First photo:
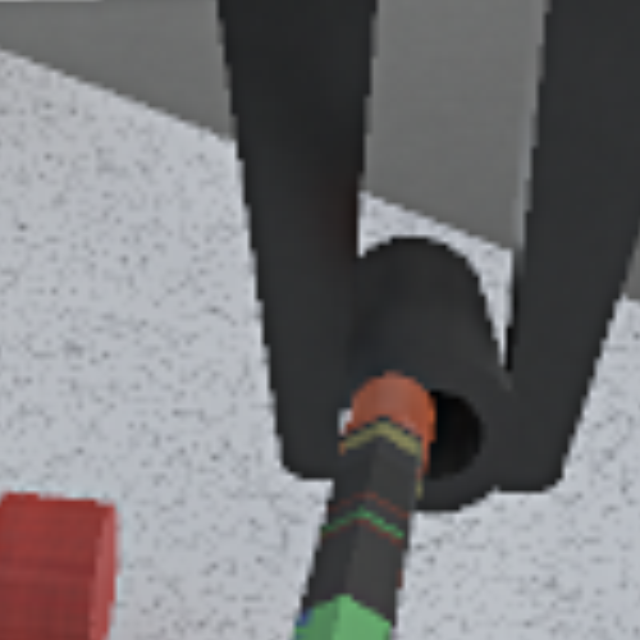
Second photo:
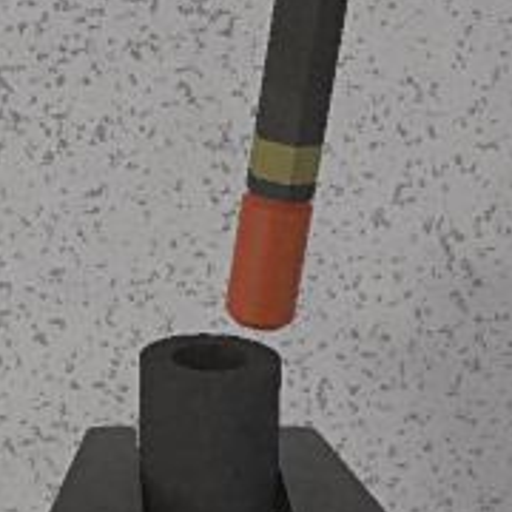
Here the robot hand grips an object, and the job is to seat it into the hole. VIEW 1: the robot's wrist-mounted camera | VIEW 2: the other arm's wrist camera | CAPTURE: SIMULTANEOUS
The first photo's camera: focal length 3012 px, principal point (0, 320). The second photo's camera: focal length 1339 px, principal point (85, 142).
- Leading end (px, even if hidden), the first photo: (392, 412)
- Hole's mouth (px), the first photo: (436, 435)
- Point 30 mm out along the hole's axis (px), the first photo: (462, 563)
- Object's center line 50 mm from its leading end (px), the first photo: (352, 595)
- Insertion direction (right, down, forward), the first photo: [0.07, -0.31, 0.95]
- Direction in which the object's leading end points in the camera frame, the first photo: [0.18, -0.23, 0.95]
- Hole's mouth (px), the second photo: (210, 357)
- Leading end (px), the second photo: (258, 320)
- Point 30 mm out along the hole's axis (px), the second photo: (215, 80)
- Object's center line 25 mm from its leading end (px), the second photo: (296, 87)
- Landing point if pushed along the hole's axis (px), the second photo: (256, 370)
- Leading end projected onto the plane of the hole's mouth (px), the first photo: (389, 392)

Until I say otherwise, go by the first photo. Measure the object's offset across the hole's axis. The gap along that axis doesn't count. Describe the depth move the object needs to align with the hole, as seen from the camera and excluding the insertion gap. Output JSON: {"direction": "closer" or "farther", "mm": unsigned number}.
{"direction": "farther", "mm": 5}

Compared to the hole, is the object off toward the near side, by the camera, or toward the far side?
Toward the near side, 5 mm.

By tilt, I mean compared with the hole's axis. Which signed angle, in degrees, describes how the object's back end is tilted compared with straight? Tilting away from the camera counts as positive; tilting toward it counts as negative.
-5°

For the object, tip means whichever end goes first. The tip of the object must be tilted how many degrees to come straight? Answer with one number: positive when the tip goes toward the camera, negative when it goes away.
+5°

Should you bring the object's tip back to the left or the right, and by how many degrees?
The left, 6°

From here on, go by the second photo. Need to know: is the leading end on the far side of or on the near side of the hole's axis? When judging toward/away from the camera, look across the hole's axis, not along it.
Near side

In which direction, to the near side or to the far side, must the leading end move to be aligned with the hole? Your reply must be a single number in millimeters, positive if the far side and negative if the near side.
3
